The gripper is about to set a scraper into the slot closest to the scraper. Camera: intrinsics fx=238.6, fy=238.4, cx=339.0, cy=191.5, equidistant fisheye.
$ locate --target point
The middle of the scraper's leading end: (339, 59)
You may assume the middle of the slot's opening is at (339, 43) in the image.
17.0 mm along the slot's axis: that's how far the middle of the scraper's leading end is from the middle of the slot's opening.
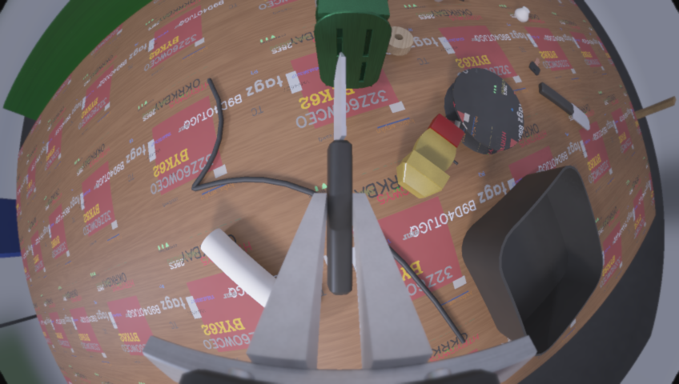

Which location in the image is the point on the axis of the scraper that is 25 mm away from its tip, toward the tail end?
(339, 96)
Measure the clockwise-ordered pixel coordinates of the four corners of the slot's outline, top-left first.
(336, 28), (342, 28), (342, 55), (337, 55)
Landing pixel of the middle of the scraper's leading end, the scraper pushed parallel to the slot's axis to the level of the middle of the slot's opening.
(339, 37)
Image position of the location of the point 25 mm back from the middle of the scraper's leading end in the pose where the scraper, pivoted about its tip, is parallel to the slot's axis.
(339, 96)
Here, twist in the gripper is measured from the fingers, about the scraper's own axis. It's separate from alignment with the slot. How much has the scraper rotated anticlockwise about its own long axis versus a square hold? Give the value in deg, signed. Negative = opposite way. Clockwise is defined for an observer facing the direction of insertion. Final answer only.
-9
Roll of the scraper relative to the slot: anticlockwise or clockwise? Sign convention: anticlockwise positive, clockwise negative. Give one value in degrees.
-9
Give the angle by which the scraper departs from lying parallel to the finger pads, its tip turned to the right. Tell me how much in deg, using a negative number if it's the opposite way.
0
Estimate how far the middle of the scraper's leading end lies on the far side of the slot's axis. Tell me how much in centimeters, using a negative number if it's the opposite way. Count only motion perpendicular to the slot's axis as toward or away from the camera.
-0.55
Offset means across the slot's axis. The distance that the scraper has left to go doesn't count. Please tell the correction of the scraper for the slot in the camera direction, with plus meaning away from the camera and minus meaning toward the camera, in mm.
+5.5 mm
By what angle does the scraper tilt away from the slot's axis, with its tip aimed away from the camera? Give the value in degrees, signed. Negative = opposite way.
0
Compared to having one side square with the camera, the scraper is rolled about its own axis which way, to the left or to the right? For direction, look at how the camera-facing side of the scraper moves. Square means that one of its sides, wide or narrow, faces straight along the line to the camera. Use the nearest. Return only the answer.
Right
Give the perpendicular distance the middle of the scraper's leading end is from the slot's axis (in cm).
0.56 cm
